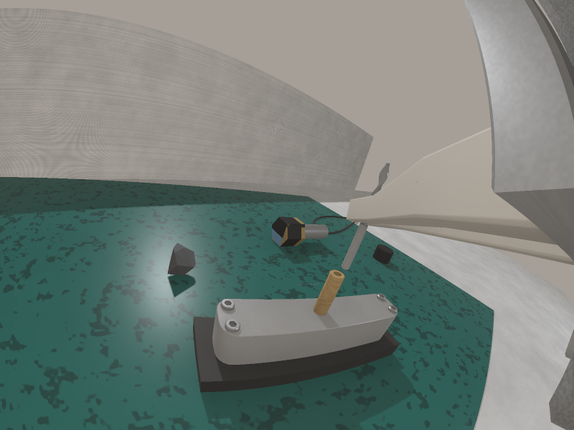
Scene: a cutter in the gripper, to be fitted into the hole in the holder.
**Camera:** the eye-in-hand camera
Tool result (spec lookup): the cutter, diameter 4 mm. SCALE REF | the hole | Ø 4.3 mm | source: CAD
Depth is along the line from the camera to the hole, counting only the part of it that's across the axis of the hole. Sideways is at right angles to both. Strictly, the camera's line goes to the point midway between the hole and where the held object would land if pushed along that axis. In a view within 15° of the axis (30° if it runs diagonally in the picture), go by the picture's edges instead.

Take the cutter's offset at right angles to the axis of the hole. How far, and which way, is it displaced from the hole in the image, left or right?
1.9 mm right
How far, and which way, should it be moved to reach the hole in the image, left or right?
1.9 mm left
